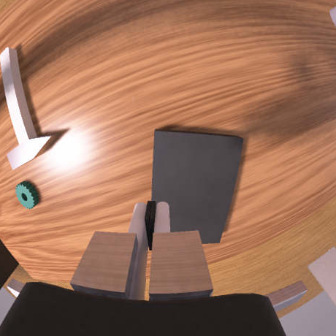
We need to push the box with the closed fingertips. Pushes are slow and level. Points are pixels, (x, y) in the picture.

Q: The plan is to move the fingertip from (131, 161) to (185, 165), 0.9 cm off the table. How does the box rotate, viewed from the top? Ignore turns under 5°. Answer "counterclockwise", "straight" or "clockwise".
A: clockwise
